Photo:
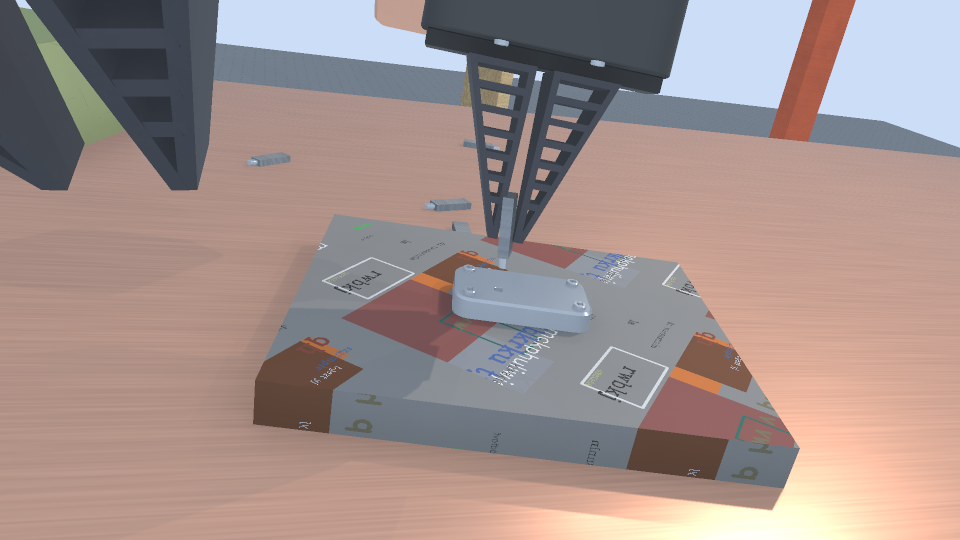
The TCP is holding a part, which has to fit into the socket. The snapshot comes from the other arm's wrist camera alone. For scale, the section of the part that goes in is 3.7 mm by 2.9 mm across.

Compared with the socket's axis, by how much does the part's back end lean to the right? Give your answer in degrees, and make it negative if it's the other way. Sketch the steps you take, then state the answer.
Leading end at (503, 267)
20 mm back along its center line: (508, 217)
If it were straight, that would be at (512, 218)
The difference has a component of 4.0 px to the left
At about 2.67 px/mm, that's 4.0 / 2.67 = 1.5 mm
Its back end leans asin(1.5 / 20) = 4° that way, so its leading end points to the right
Answer: -4
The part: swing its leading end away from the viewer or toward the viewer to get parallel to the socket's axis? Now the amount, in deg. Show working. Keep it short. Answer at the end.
If it were straight, the part would be seen about 67° from end-on
It's seen about 68° from end-on
Its back end leans 68 - 67 = 1° away from the viewer, so its leading end points toward the viewer
Answer: 1° away
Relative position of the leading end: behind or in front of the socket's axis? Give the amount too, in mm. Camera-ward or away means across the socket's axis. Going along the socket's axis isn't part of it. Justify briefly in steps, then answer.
Leading end at (503, 267), socket at (499, 289)
Gap along the axis ≈ 9.5 mm
Pushed straight in, it lands at (499, 289)
Its miss has a component of 0.1 px away from the viewer
Scale that way ≈ 1.06 px/mm
Offset = 0.1 / 1.06 = 0.1 mm
Answer: 0.1 mm behind
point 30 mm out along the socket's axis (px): (512, 217)
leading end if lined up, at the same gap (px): (503, 267)
